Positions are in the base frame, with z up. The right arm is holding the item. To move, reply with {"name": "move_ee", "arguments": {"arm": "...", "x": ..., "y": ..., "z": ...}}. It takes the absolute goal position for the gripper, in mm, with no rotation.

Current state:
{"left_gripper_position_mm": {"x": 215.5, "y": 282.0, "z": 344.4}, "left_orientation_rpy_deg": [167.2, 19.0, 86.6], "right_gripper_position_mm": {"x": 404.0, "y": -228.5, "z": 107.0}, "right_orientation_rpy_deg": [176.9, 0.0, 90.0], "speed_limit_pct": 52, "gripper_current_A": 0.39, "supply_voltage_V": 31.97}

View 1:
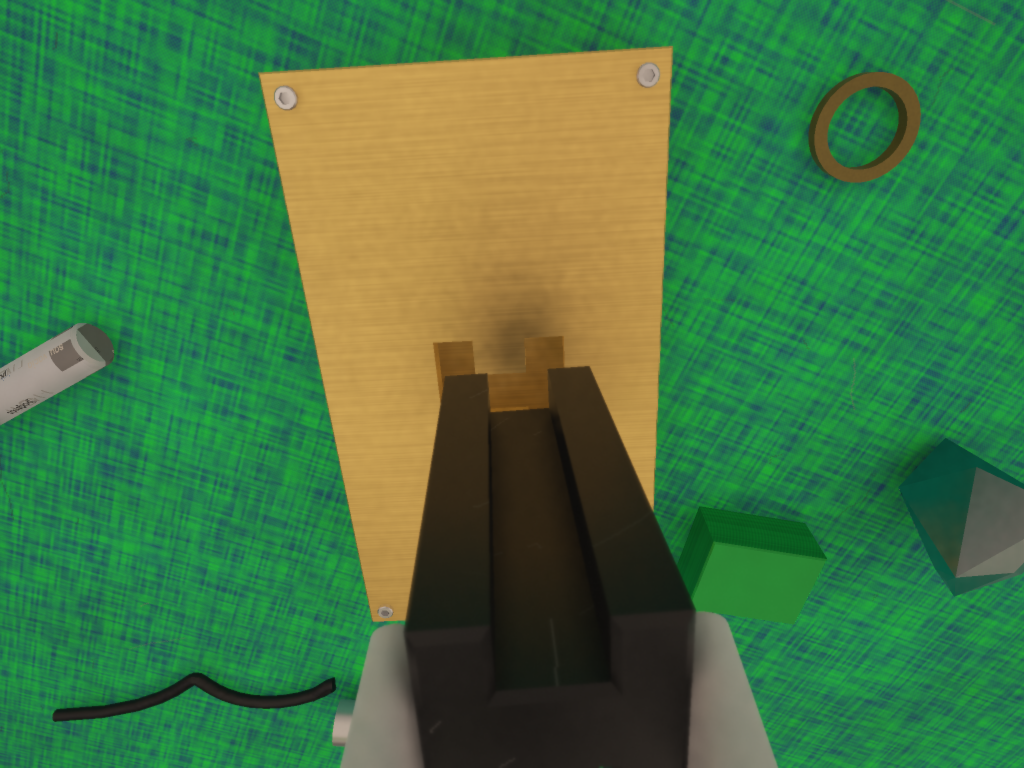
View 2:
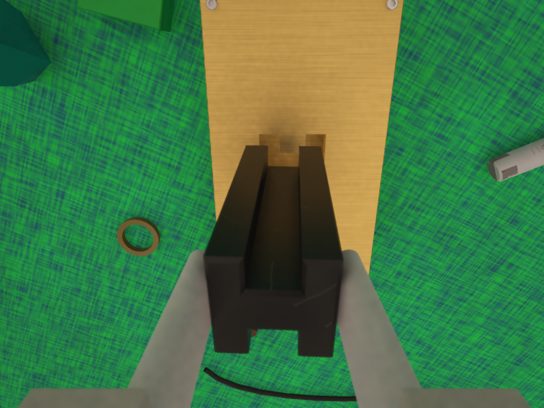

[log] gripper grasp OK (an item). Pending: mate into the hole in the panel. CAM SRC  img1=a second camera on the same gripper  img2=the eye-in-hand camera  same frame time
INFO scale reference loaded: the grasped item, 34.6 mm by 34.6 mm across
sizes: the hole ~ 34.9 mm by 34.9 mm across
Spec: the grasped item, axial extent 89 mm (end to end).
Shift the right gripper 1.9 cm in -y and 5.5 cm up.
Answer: {"name": "move_ee", "arguments": {"arm": "right", "x": 404.0, "y": -247.5, "z": 162.0}}
